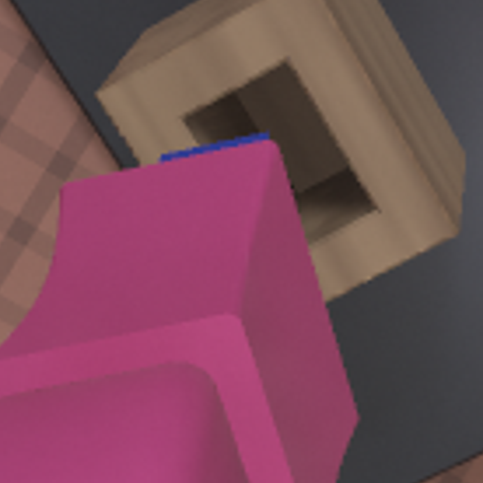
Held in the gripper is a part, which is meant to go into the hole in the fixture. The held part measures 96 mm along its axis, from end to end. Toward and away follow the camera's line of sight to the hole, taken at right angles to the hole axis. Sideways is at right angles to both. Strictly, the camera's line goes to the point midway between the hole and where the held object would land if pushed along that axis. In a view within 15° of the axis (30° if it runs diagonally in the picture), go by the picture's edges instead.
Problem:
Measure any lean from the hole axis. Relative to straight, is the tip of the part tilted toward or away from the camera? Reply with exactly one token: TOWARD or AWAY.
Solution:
TOWARD
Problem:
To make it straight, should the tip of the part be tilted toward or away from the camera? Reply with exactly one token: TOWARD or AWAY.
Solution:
AWAY
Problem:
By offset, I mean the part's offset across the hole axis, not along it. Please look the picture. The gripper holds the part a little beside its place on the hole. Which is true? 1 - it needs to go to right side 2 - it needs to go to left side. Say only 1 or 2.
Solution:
1
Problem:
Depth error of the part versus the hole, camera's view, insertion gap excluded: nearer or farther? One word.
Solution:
farther
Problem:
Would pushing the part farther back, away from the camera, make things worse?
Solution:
Yes
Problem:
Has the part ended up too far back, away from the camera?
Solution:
Yes
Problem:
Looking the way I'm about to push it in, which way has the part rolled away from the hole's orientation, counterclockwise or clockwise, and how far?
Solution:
Clockwise, 16°.
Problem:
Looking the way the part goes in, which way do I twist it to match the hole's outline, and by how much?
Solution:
Counterclockwise, 16°
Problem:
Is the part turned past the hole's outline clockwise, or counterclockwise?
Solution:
clockwise
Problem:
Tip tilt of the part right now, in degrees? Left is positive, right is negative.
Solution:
+4°
